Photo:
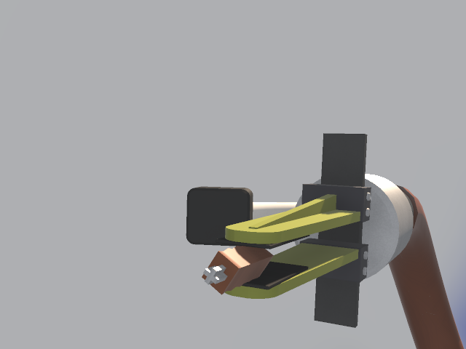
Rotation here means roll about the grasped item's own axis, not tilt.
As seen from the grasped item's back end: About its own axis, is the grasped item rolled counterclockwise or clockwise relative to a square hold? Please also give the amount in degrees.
Counterclockwise, 32 degrees
